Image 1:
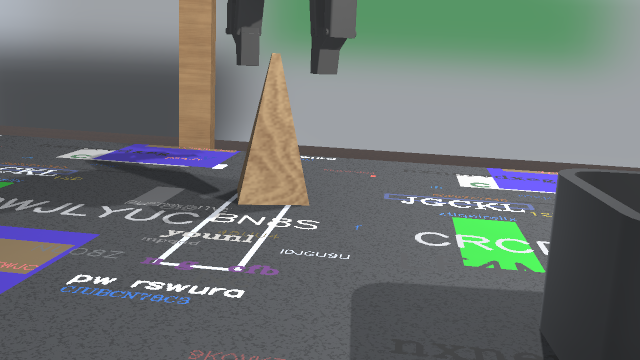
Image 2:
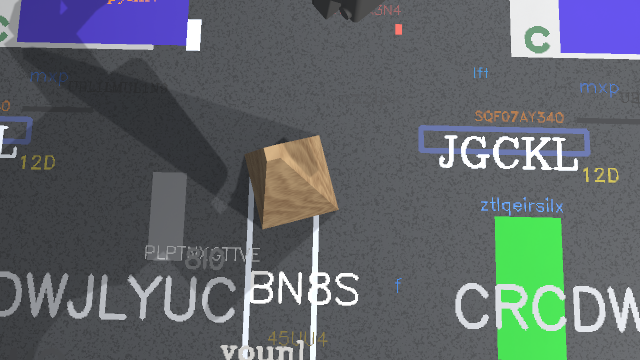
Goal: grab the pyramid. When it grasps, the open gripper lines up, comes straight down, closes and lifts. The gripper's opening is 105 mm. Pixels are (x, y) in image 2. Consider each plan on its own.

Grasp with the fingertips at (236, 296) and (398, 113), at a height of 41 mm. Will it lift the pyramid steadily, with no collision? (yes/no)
no

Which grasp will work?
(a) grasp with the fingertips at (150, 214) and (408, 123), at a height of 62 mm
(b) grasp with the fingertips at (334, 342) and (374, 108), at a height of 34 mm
(a)

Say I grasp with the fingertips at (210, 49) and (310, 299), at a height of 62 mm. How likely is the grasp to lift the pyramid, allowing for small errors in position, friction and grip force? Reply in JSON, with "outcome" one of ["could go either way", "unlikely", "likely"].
{"outcome": "likely"}

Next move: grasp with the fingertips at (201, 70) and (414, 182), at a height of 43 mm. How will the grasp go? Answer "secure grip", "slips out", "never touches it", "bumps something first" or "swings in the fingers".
slips out

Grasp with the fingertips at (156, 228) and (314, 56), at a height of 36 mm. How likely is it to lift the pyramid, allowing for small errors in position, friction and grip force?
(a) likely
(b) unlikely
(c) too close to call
b

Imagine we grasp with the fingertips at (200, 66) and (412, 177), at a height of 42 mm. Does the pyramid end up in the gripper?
No

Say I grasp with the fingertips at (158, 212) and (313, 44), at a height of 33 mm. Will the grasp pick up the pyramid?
No
